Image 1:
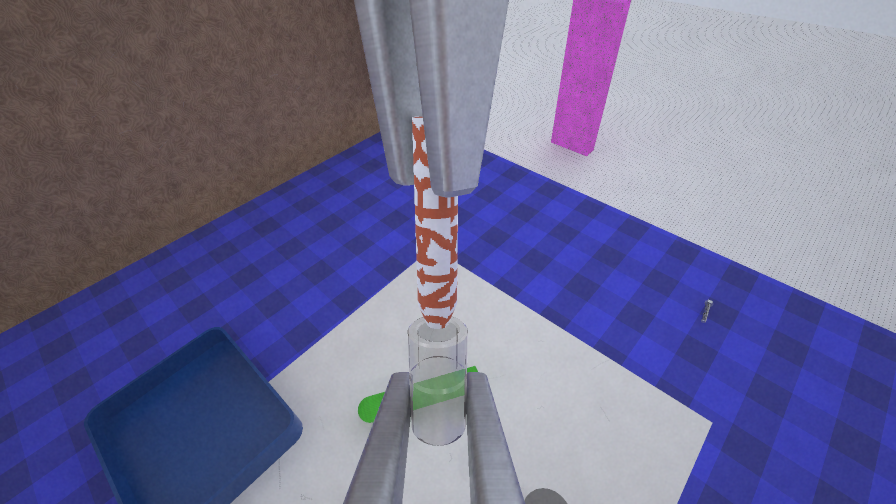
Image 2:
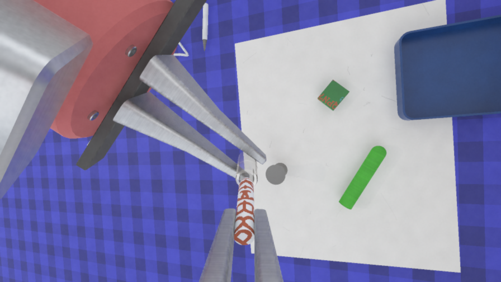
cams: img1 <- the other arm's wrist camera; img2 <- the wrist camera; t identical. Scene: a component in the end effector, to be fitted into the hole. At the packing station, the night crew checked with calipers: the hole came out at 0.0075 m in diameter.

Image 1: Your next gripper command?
It's lined up and straight, so slide it straight in.
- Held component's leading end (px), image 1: [437, 323]
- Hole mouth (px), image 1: [437, 328]
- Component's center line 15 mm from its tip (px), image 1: [436, 247]
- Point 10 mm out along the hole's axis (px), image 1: [437, 280]
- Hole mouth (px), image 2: [246, 179]
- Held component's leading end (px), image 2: [246, 180]
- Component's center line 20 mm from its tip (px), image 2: [245, 207]
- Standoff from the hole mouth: 1 mm
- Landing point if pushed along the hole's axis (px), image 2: [246, 179]
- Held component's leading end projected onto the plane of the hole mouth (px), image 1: [437, 328]
